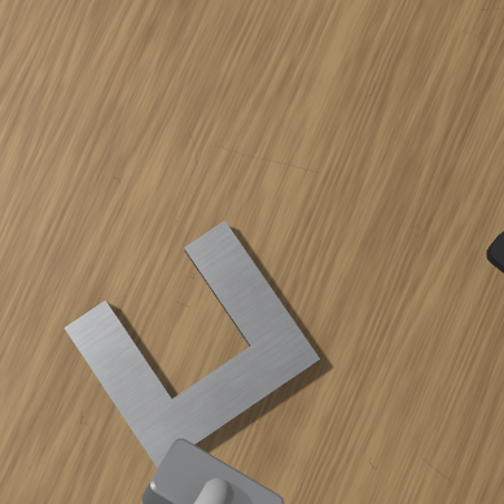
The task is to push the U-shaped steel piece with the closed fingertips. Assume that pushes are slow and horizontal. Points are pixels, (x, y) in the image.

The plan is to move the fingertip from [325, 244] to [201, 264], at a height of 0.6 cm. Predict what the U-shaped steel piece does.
It slides, and turns counterclockwise by about 25° (seen from above).
